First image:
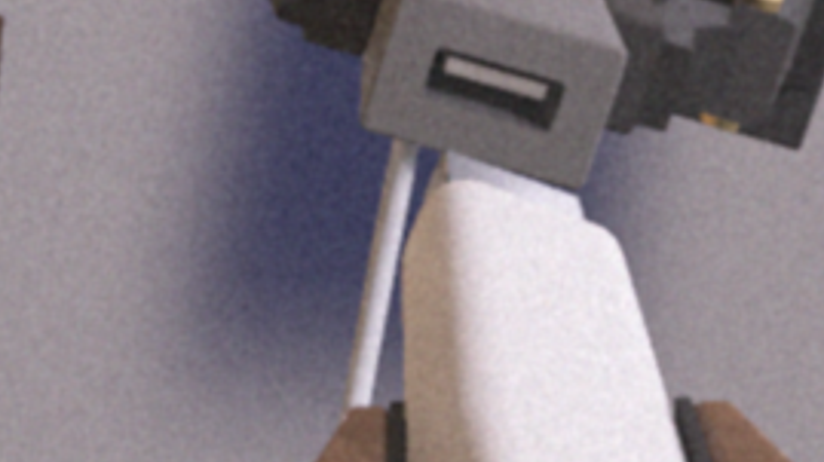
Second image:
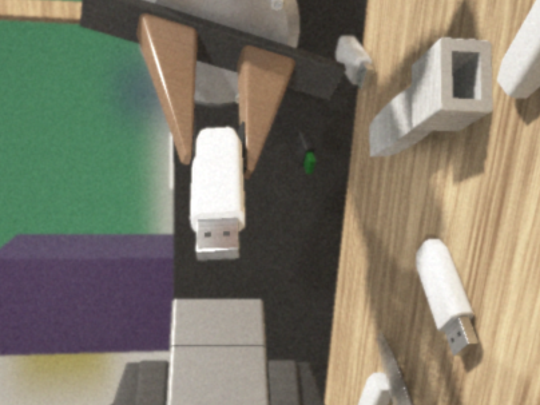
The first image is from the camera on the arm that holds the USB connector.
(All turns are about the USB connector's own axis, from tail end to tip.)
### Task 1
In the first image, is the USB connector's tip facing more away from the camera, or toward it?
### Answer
Away

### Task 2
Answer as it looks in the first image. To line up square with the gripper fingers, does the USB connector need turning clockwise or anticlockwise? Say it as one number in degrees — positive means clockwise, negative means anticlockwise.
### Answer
-22
